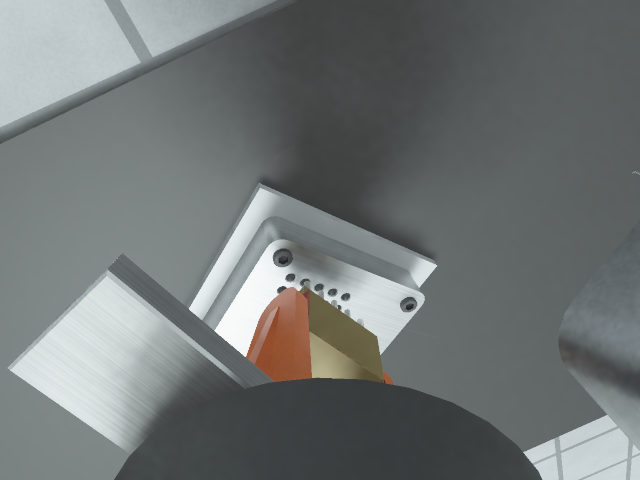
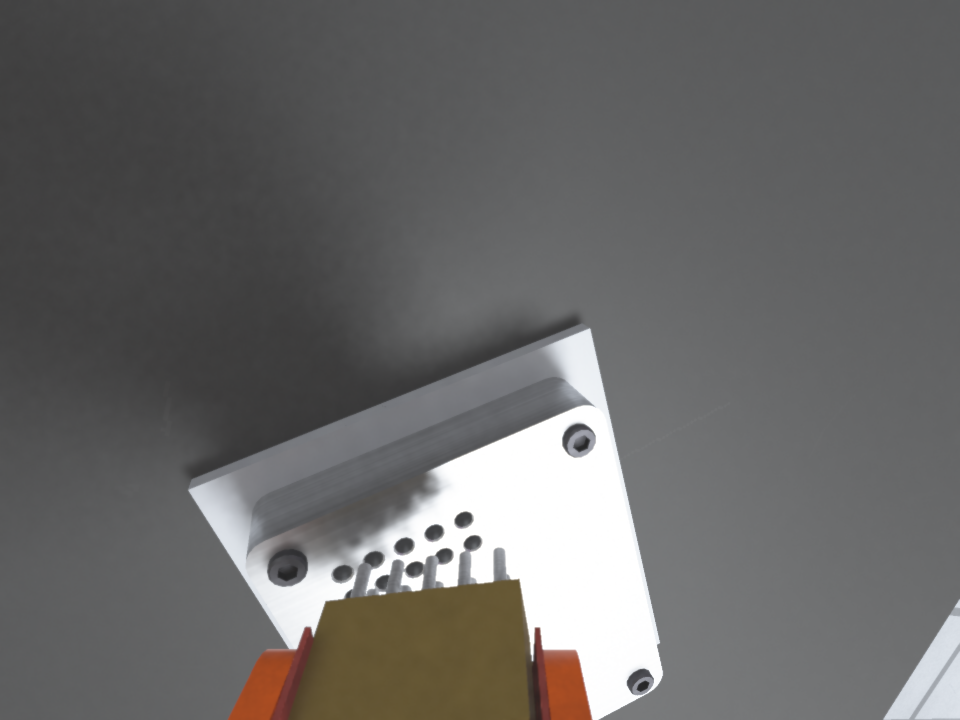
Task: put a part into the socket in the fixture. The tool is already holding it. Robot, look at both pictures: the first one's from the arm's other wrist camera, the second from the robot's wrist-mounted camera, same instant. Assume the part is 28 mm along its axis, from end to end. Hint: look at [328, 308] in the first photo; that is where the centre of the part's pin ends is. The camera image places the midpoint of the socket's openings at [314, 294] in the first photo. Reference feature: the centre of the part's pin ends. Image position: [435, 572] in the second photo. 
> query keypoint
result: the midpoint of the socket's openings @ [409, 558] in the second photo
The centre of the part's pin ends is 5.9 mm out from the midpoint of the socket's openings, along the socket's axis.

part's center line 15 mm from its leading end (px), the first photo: [329, 337]
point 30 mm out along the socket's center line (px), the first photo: [340, 368]
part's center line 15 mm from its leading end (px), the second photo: [424, 661]
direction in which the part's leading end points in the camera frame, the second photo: [0.00, -0.40, 0.92]
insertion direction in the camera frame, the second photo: [-0.29, -0.34, 0.90]
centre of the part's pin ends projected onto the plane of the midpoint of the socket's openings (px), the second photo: [427, 548]
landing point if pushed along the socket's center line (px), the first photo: [324, 295]
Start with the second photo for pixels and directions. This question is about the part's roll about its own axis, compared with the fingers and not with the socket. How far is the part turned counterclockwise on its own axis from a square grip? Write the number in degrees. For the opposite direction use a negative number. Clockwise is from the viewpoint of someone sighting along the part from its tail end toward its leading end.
9
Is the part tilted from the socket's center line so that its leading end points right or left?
right
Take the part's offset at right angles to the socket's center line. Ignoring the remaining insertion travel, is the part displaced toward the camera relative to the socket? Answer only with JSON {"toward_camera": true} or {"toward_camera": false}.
{"toward_camera": true}
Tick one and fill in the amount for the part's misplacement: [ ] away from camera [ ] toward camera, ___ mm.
Toward camera, 0.8 mm
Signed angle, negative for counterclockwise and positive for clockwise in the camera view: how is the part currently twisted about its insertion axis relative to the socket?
7°
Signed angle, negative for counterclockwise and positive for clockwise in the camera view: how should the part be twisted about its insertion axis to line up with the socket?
-7°
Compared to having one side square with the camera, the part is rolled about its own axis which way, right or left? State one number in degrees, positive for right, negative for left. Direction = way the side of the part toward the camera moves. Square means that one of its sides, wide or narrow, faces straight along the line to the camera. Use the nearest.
-16
